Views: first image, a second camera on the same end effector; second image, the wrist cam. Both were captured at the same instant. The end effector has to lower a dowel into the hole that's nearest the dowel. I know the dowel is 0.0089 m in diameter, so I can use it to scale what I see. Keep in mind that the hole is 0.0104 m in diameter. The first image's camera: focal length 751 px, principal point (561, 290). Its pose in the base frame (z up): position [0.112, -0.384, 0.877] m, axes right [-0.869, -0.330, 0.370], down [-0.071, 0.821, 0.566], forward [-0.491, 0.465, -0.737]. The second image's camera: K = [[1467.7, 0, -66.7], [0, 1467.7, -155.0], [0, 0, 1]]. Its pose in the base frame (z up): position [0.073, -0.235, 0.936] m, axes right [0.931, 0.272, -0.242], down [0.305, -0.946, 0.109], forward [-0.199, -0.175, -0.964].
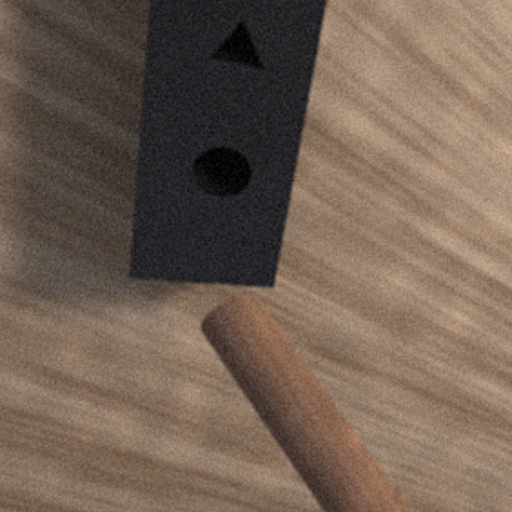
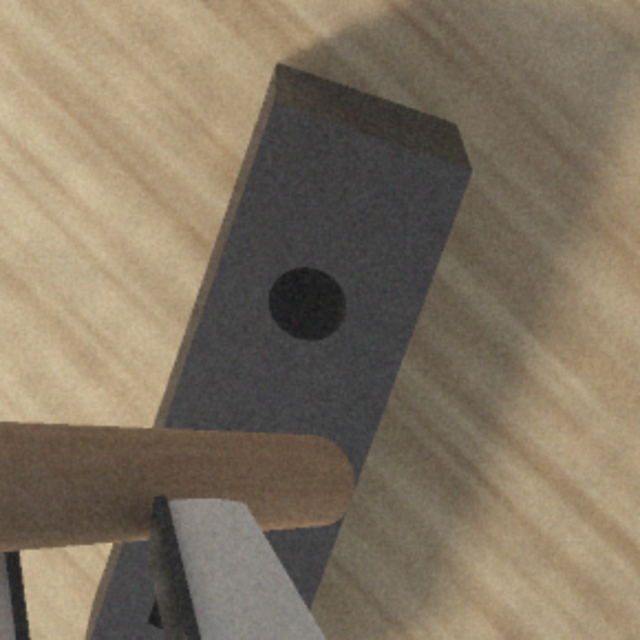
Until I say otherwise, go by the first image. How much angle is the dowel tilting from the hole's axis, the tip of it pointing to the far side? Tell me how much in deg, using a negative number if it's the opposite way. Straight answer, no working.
-23.4
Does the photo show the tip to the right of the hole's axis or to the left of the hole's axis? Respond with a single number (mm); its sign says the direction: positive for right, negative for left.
0
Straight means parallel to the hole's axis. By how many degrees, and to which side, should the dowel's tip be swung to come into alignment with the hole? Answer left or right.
24.9 degrees, right
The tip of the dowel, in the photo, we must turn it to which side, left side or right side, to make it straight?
right
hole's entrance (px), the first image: (222, 172)
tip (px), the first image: (230, 315)
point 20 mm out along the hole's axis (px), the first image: (227, 226)
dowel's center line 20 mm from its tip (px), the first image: (307, 424)
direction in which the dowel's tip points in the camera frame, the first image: [-0.63, -0.74, 0.25]
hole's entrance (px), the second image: (307, 304)
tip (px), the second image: (313, 479)
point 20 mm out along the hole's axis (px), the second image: (308, 370)
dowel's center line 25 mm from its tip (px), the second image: (213, 481)
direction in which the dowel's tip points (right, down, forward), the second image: [0.57, 0.32, 0.76]
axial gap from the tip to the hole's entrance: 45 mm
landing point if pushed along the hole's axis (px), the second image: (311, 304)
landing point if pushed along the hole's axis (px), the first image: (219, 172)
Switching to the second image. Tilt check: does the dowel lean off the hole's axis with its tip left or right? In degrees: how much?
21.3° right
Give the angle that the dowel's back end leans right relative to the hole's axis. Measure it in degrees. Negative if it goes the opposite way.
-21.3
